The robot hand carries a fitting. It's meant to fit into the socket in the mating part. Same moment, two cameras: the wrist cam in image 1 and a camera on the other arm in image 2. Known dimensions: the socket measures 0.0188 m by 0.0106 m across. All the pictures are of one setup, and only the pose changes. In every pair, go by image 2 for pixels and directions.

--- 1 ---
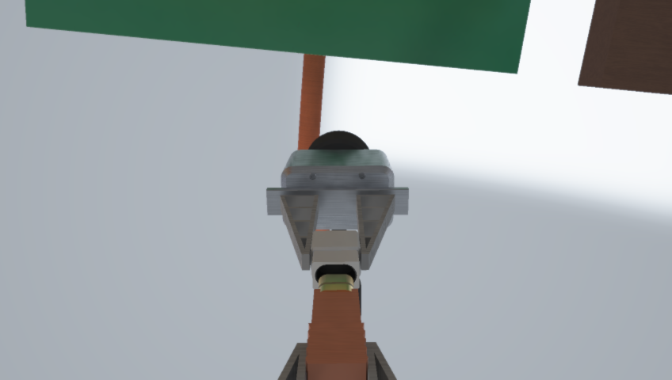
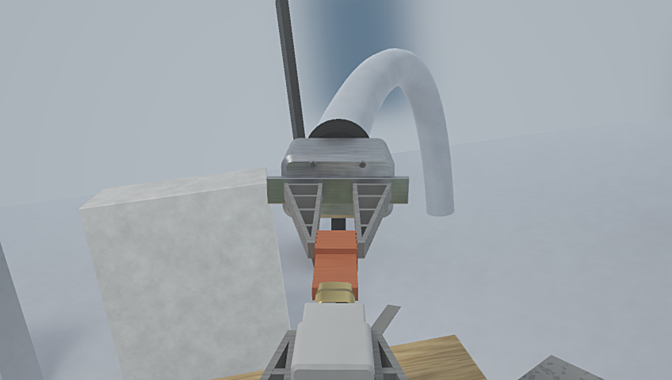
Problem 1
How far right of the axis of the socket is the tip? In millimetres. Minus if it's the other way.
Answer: 0.0
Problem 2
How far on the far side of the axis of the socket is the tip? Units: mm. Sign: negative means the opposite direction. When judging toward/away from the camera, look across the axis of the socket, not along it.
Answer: 0.0
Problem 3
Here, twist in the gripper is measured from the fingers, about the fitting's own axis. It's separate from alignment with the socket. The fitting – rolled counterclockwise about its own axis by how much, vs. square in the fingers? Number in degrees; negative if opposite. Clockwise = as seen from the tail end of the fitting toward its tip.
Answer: 0
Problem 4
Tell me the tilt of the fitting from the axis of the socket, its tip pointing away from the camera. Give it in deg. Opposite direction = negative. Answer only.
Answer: 0
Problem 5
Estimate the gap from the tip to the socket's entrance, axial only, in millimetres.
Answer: 6.4

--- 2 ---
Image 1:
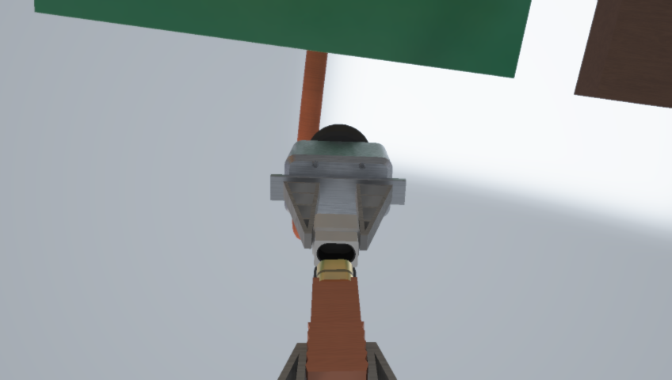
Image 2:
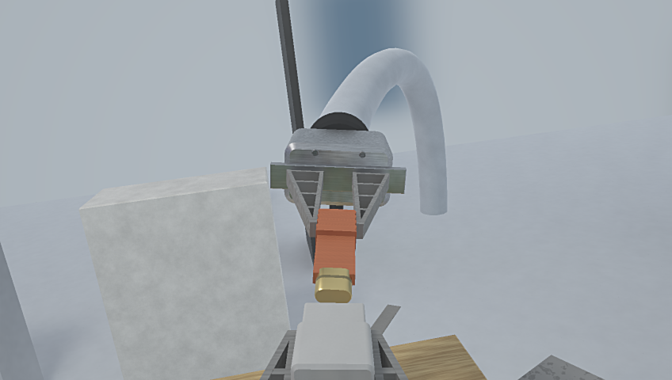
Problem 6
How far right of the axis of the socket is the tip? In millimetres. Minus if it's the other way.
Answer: -0.8
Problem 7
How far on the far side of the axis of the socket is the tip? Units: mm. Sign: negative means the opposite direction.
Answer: 4.8
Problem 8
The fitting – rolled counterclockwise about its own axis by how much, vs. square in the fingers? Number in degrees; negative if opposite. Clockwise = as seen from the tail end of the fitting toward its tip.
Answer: 0
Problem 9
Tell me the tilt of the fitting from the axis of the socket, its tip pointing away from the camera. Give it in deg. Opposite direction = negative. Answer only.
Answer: 9
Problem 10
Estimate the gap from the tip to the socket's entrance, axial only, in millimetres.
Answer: 25.1

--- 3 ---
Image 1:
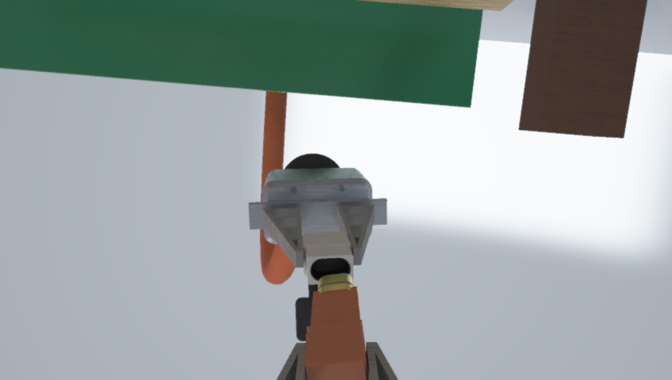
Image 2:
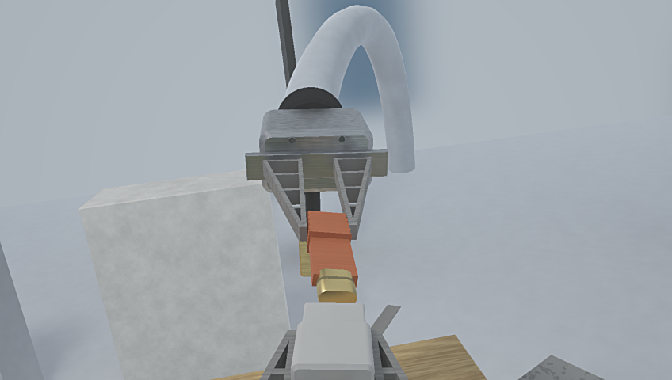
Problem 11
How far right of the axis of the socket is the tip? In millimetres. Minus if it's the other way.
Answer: 1.2
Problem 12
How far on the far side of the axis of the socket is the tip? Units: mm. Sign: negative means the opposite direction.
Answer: -1.4
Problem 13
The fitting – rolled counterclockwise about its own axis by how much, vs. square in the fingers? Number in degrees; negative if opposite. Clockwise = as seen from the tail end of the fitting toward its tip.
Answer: 7
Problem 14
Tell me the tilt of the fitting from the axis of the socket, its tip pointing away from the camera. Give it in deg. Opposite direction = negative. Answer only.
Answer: 6
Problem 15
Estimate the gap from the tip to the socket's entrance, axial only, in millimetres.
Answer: 12.9

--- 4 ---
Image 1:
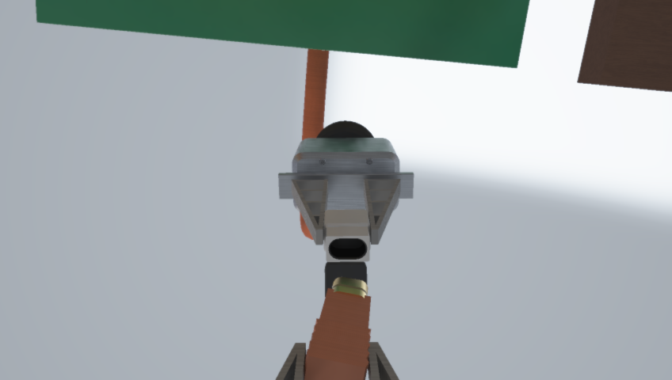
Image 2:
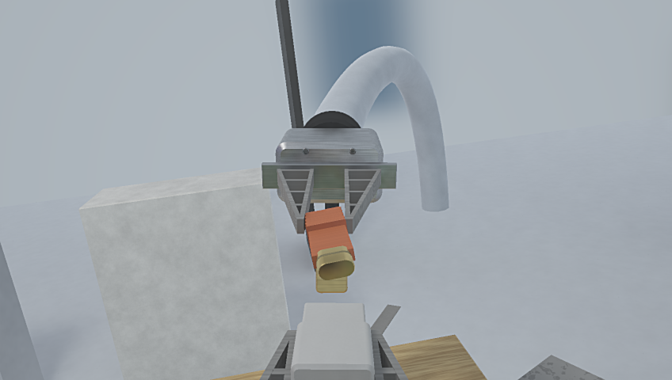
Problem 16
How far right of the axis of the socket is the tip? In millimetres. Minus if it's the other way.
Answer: 0.4
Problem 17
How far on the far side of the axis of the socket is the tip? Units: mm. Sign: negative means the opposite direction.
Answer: -7.2
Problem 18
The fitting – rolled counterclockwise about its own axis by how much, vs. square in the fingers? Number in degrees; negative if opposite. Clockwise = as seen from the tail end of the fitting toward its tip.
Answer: -9
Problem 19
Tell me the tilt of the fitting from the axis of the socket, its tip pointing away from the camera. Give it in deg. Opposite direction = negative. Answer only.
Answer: -3
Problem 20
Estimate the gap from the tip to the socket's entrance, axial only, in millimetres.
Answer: 26.9

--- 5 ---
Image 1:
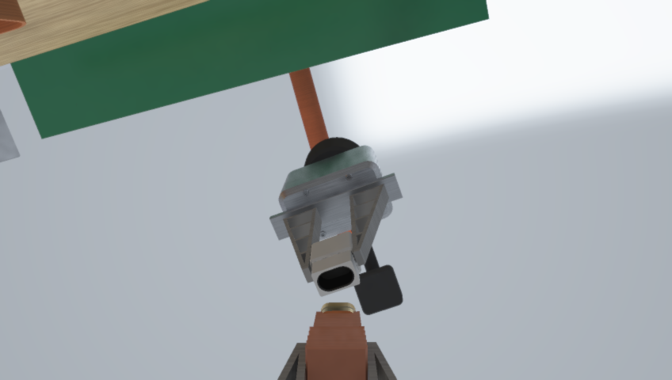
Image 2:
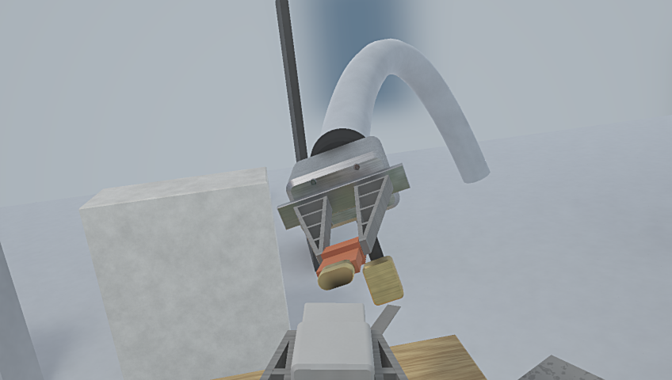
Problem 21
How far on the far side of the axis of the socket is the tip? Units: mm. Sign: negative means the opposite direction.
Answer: -2.9
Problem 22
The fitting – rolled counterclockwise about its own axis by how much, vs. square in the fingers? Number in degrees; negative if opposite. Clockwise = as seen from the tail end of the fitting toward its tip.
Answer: 0
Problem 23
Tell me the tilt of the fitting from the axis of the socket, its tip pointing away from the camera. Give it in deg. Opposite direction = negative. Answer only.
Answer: -15
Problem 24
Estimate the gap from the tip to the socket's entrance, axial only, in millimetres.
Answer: 27.3
